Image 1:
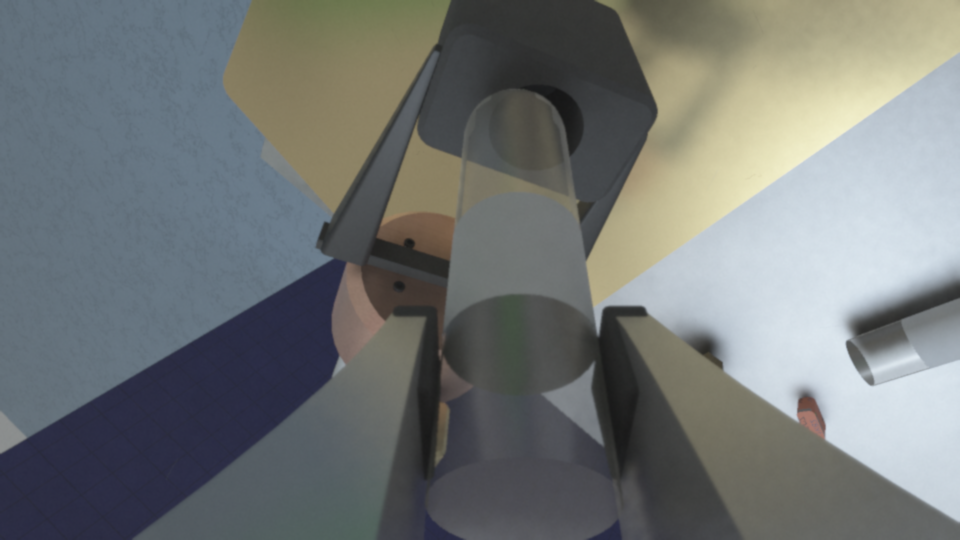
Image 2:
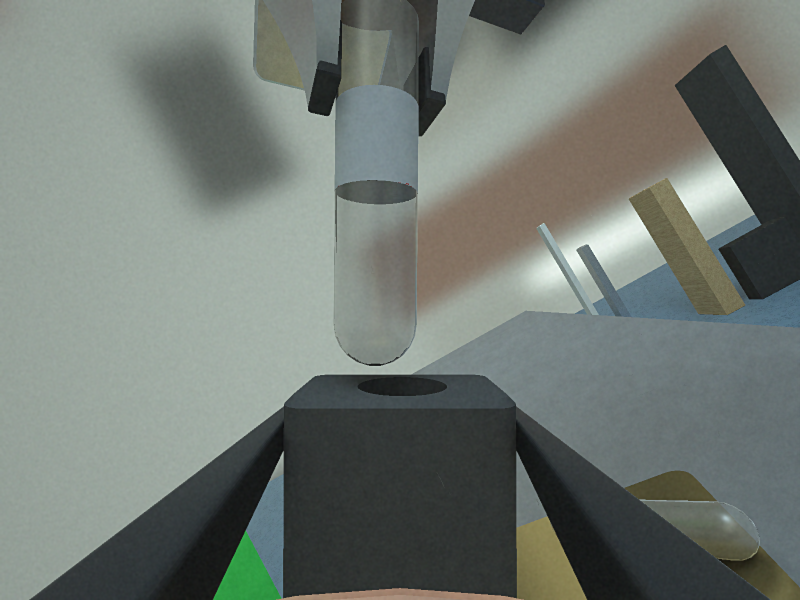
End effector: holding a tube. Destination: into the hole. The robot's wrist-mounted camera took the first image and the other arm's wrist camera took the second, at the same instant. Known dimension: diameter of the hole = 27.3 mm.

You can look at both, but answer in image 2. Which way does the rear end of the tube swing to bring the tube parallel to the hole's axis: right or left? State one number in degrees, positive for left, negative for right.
0
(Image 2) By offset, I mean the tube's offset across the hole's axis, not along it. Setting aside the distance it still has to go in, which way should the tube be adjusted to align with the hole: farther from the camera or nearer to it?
Nearer
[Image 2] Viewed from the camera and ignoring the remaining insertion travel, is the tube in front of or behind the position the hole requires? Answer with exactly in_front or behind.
behind
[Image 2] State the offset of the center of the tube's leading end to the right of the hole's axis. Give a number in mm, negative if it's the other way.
-8.4
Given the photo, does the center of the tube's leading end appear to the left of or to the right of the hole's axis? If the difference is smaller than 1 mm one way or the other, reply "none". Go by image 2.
left
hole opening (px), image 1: (536, 129)
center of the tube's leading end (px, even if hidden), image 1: (513, 118)
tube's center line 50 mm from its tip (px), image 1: (516, 232)
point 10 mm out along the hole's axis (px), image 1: (537, 147)
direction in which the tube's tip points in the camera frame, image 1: [0.03, -0.67, 0.74]
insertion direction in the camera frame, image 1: [0.04, -0.67, 0.74]
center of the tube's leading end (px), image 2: (375, 364)
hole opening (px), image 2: (402, 385)
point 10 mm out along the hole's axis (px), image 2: (402, 352)
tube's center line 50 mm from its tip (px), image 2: (376, 206)
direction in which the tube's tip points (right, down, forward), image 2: [-0.01, 1.00, -0.01]
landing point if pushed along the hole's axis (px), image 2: (375, 383)
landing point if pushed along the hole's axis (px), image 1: (513, 108)
